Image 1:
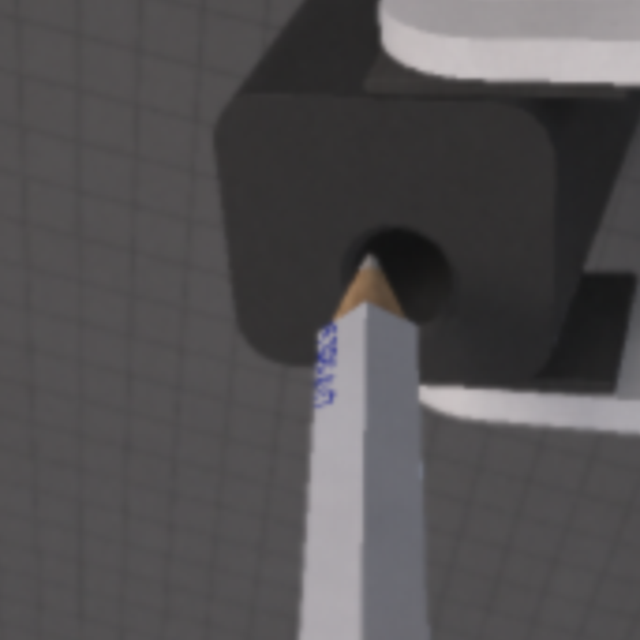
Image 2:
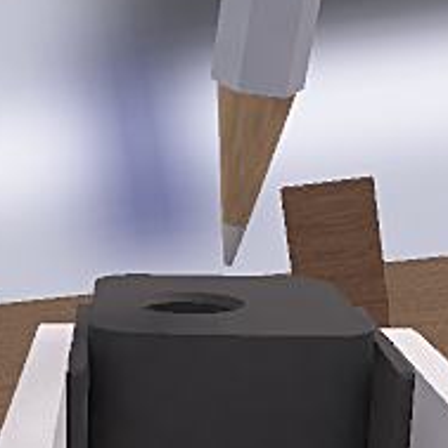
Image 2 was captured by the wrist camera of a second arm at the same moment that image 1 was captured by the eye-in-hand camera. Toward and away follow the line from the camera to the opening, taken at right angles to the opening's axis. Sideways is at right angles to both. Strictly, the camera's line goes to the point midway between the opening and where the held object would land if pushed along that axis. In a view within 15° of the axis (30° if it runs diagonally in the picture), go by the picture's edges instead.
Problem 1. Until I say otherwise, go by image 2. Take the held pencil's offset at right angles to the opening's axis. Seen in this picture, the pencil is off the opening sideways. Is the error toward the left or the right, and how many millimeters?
Toward the right, 4.2 mm

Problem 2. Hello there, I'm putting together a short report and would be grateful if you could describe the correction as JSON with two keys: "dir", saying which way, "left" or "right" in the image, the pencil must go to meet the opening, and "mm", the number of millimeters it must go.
{"dir": "left", "mm": 4.2}

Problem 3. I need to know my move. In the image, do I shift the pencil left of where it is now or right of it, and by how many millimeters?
Left of it, 4.2 mm

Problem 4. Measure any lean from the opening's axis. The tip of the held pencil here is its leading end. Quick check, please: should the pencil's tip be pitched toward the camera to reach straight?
Yes

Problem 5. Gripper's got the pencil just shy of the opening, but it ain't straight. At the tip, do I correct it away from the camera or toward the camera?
Toward

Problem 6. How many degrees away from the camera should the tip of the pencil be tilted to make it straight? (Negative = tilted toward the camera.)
-15°

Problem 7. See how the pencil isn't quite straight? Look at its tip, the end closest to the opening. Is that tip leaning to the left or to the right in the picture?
Left

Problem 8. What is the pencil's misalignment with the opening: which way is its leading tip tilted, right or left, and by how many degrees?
Left, 6 degrees

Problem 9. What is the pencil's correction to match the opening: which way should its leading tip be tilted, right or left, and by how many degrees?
Right, 6 degrees

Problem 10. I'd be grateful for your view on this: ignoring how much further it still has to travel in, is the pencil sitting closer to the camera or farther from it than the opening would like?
farther
